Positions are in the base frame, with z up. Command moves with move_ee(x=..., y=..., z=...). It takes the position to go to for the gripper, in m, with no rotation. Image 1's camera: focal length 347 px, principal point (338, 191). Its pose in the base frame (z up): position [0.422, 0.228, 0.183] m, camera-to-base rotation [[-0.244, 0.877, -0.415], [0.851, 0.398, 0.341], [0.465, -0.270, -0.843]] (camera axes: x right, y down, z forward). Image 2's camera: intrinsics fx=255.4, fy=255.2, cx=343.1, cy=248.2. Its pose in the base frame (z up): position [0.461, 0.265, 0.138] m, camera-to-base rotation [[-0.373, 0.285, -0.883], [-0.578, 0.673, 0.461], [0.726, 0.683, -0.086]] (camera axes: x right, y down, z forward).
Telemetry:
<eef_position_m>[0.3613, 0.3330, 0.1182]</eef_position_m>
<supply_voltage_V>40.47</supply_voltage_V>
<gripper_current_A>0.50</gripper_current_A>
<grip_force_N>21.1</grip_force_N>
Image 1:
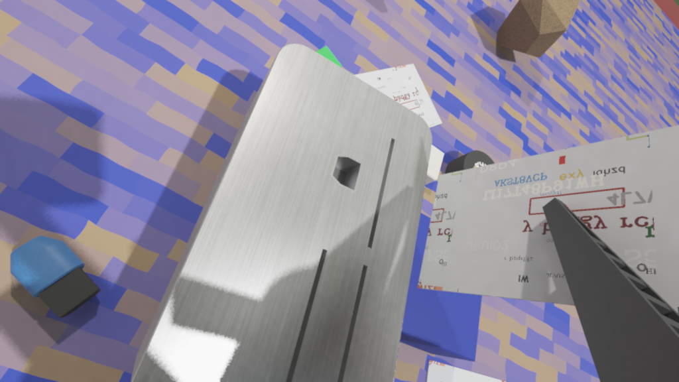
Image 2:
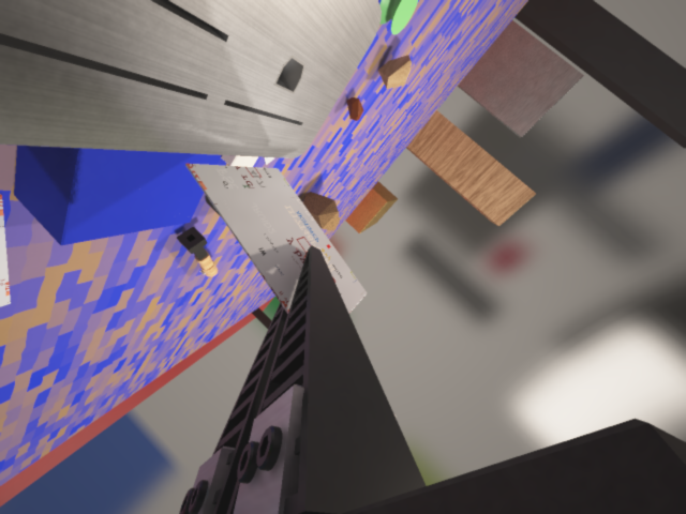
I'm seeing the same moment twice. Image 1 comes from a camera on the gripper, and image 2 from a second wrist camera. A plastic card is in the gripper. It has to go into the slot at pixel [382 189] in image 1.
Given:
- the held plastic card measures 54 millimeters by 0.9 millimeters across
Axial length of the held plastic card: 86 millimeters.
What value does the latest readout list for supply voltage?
40.47 V
